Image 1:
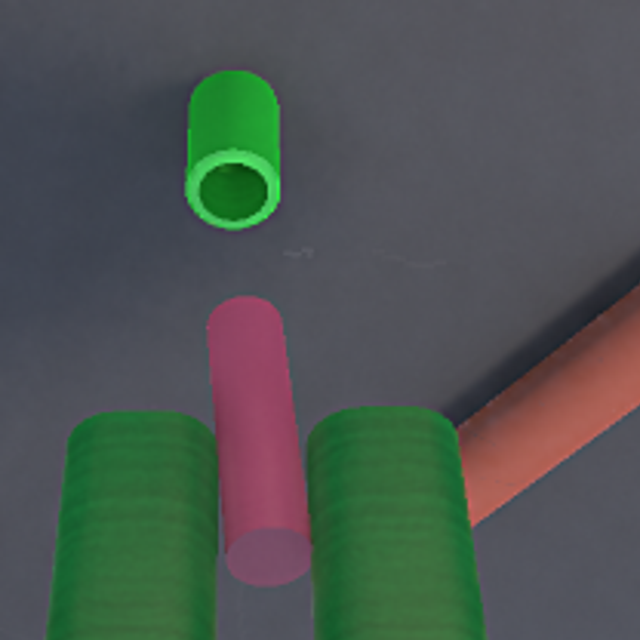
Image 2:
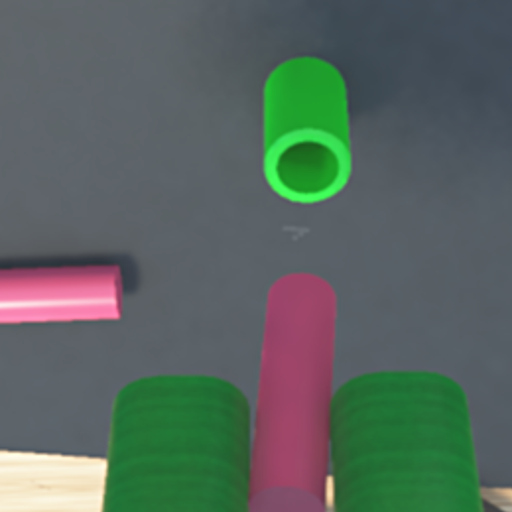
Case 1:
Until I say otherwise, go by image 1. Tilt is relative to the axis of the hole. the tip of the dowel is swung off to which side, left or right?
left
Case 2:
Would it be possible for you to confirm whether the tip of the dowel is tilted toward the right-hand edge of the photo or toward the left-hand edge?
It is tilted toward the left-hand edge.
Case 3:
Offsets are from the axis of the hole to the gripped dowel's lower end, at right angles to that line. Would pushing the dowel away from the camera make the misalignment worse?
No
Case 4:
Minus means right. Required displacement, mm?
1.1 mm
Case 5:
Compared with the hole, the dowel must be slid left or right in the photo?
Left
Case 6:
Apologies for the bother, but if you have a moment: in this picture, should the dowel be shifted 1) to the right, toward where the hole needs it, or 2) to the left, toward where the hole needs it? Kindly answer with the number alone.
2
